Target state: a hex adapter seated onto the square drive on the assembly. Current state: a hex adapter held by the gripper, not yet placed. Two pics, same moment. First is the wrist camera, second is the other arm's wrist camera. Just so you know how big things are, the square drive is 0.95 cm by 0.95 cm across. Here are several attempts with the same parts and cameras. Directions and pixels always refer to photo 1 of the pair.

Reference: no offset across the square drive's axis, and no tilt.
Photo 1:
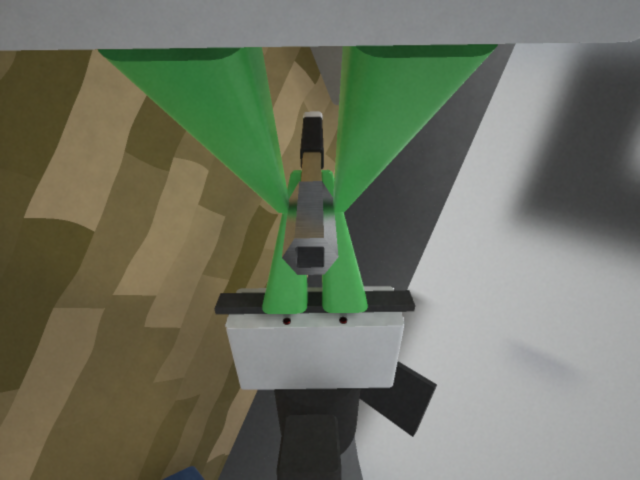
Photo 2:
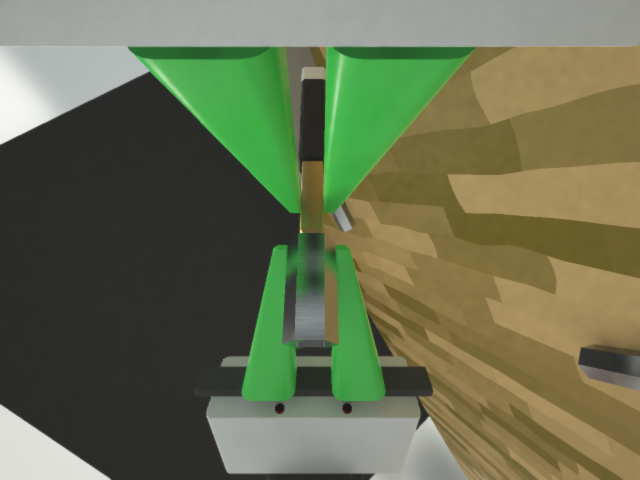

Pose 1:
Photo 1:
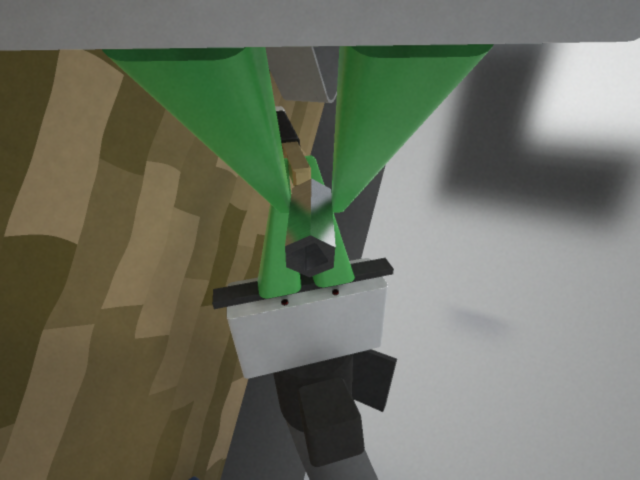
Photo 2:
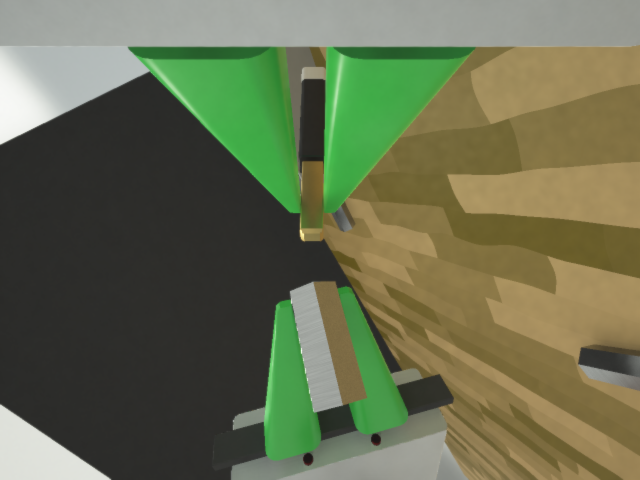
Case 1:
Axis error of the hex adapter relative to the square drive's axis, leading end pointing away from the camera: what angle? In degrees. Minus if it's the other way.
+5
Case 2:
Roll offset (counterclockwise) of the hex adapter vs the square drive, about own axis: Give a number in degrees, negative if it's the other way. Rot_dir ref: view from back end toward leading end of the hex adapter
+28
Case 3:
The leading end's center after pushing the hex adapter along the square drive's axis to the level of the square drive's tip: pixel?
[301, 175]

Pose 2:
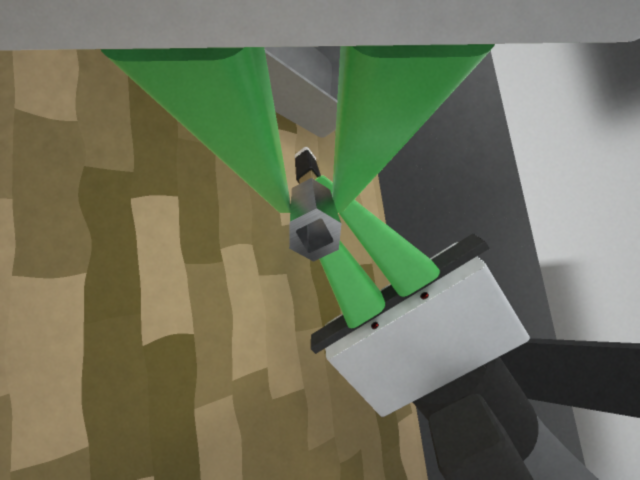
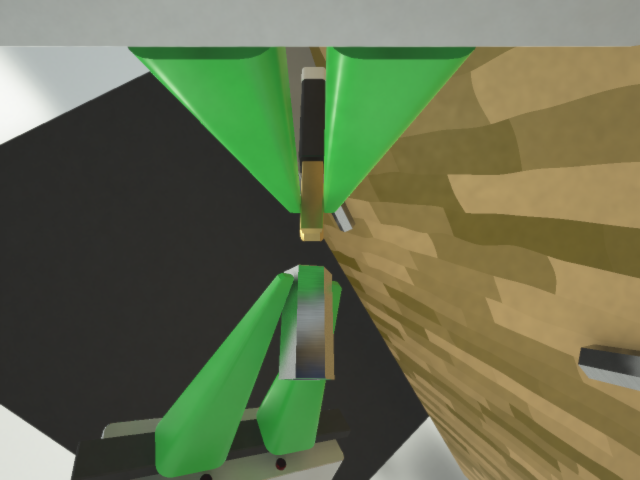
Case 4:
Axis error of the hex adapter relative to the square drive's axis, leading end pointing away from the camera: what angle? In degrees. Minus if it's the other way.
+1
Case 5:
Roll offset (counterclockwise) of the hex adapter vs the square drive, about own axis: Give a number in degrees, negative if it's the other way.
-10
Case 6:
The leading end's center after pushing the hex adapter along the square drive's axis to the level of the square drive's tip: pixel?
[308, 190]

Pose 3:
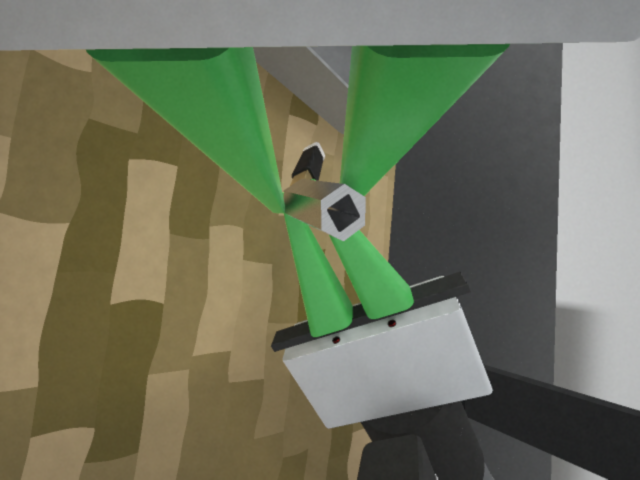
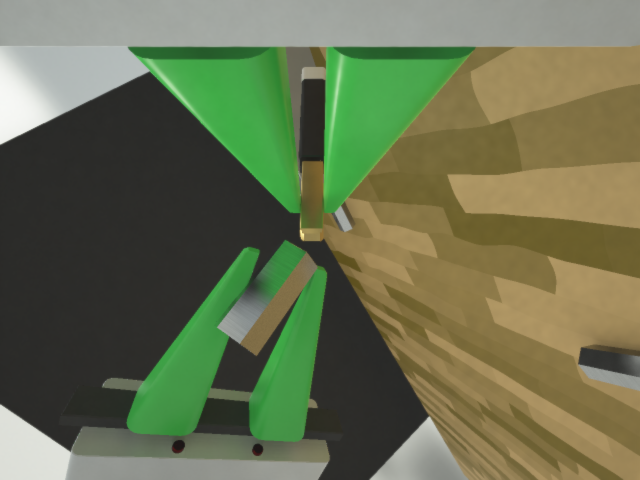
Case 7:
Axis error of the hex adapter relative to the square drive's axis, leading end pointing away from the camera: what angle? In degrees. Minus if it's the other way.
+25
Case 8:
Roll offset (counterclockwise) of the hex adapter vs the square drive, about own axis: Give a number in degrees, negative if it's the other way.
+1
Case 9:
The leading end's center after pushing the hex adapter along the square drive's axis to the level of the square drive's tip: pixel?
[303, 195]

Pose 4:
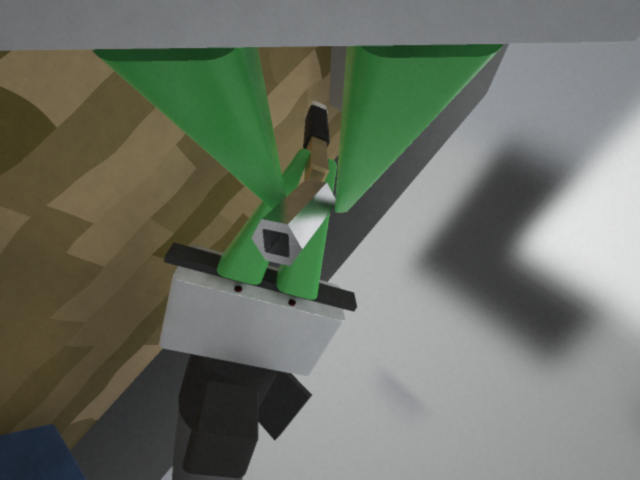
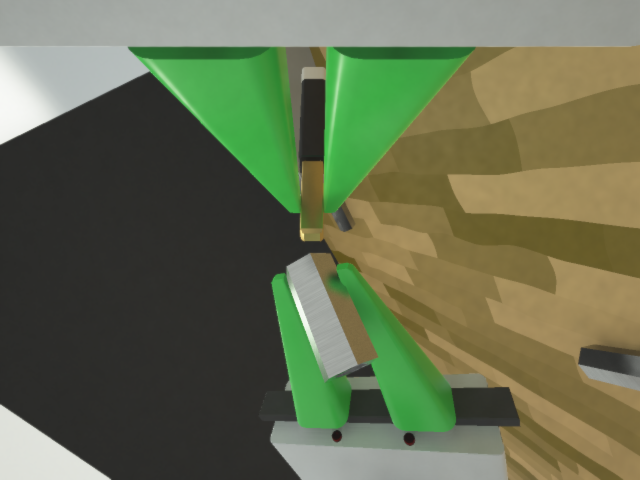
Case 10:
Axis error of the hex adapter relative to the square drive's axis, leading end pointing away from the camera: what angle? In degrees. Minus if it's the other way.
+7
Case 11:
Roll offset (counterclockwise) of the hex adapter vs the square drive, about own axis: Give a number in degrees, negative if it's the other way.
+23
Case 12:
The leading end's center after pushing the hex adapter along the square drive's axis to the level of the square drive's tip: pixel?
[316, 183]

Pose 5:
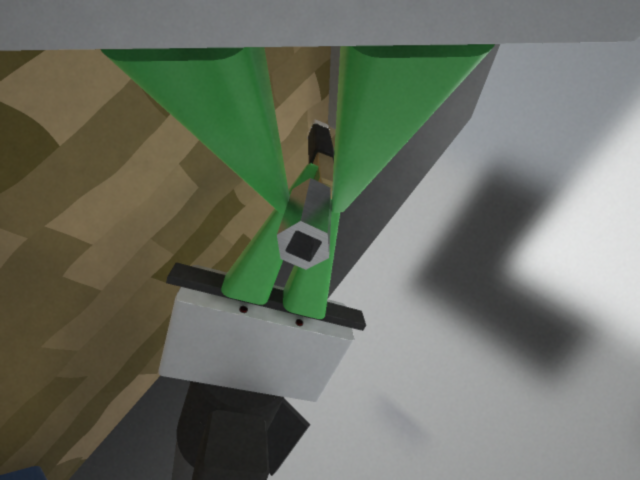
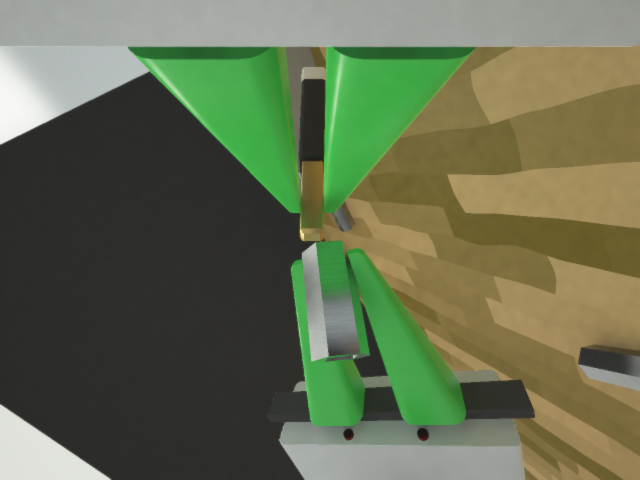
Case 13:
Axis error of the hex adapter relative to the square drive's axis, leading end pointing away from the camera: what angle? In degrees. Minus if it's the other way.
+3
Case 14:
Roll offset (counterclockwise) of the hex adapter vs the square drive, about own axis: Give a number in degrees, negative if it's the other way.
-4
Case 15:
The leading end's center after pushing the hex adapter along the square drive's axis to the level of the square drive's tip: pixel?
[311, 191]
